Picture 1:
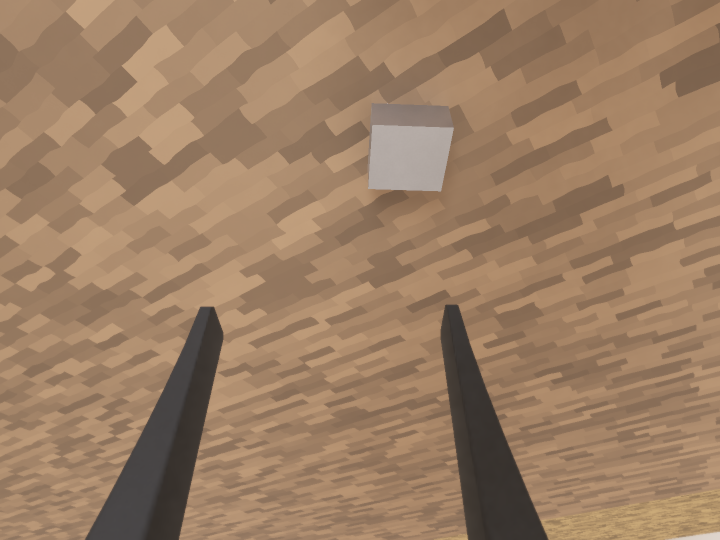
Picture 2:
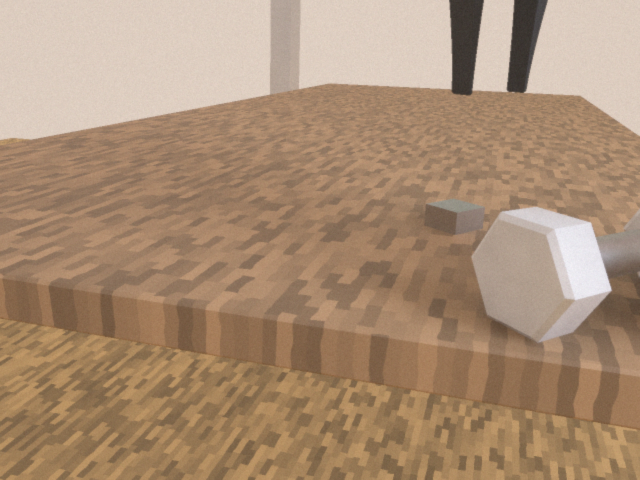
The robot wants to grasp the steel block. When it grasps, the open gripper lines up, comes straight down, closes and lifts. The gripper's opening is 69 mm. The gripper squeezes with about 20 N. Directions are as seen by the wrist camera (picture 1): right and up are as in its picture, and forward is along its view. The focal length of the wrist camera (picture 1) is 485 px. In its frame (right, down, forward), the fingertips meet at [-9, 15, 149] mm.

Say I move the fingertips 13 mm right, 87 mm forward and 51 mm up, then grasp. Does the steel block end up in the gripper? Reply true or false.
false
